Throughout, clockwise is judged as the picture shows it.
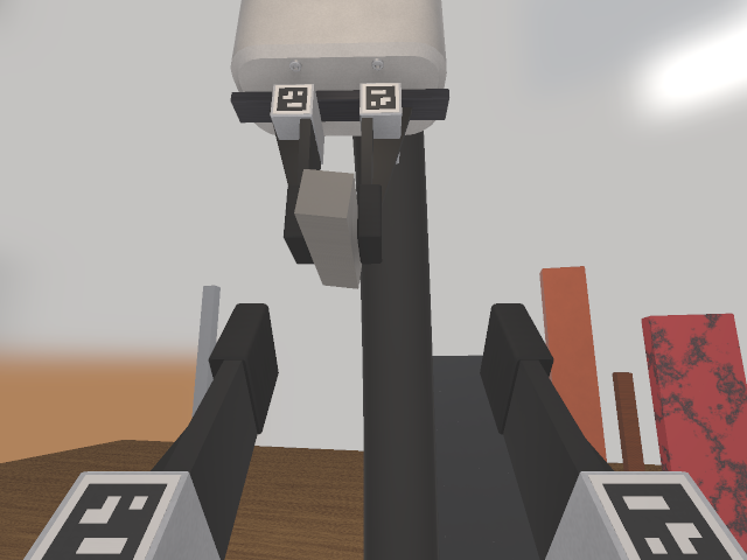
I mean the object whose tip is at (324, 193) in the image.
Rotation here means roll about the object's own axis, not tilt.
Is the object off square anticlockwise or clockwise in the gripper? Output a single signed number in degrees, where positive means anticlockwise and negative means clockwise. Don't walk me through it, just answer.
-7
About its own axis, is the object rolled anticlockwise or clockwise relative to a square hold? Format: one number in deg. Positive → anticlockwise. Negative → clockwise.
-7
